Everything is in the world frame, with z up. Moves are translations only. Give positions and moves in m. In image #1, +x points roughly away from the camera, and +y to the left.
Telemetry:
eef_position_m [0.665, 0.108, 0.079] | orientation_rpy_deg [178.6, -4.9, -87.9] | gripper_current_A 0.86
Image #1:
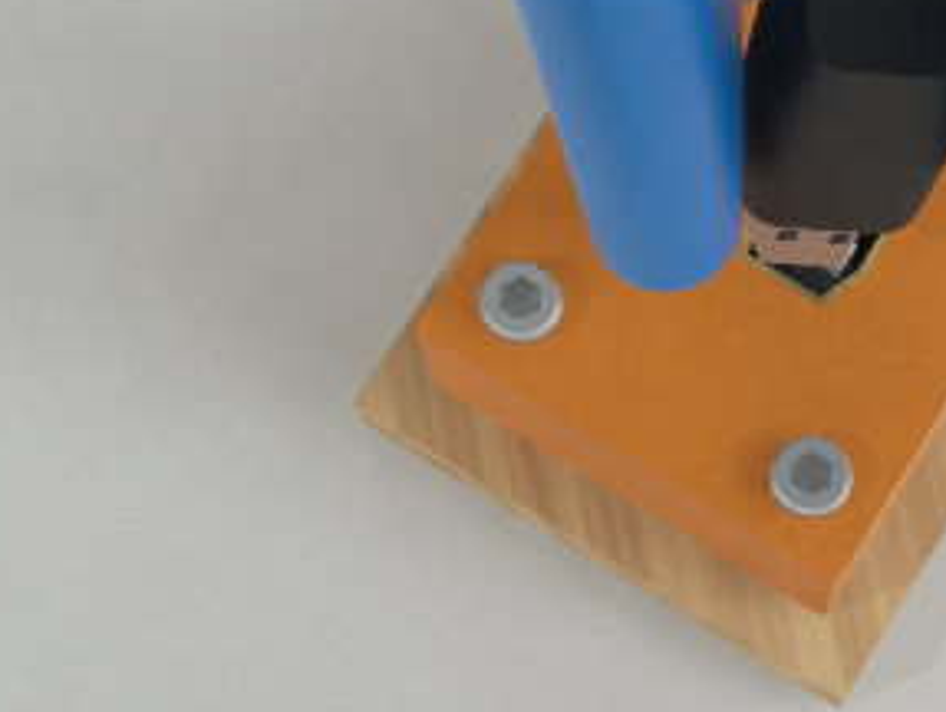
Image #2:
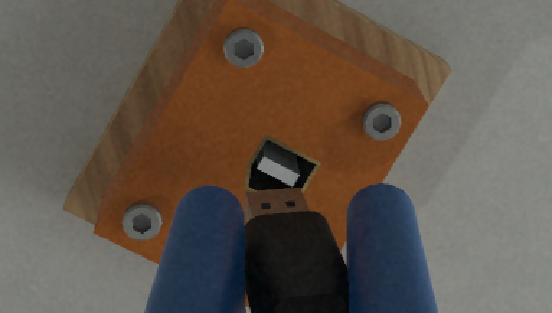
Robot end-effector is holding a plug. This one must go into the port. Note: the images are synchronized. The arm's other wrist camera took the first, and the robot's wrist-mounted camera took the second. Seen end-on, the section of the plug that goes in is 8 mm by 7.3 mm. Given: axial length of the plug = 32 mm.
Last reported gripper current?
0.86 A
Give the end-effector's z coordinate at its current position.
0.079
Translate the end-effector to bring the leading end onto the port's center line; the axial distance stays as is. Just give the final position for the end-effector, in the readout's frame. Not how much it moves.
[0.667, 0.107, 0.079]
